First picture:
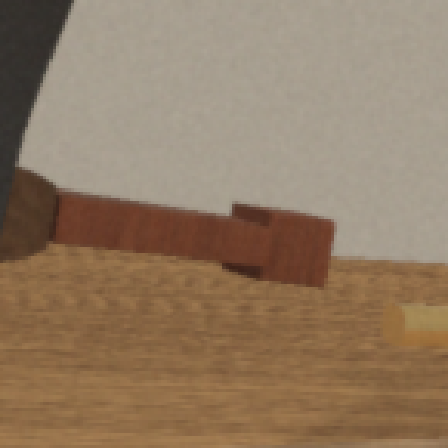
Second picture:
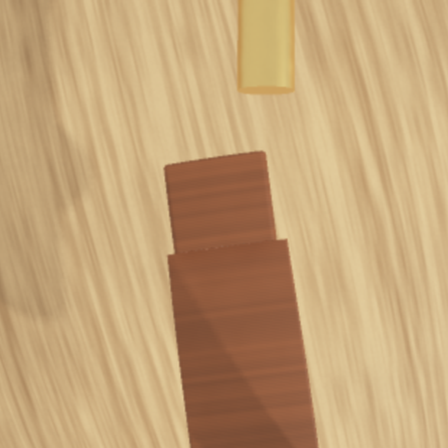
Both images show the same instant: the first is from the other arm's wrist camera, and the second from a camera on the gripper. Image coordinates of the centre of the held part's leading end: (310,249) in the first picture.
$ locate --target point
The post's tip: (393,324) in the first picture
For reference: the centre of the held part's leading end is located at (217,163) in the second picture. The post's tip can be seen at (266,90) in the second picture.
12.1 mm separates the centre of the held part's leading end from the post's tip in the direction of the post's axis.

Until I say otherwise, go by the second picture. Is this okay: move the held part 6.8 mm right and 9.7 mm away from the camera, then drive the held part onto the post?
Not yet. Swing the held part's rear end 7° left and 5° away from the camera, pivoting on its leading end. Then make that move, and slide it straight on.
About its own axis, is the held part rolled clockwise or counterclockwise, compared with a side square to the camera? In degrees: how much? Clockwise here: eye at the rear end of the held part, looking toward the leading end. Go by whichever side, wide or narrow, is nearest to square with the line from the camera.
counterclockwise, 5°
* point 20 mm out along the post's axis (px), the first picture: (270,319)
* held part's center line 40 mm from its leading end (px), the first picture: (69,216)
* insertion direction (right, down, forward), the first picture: [0.94, 0.05, 0.35]
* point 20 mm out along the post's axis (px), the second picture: (266,219)
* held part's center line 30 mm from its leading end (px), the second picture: (246,382)
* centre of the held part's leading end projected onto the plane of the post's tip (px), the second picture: (217,76)
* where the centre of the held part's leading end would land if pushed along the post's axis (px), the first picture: (383,253)
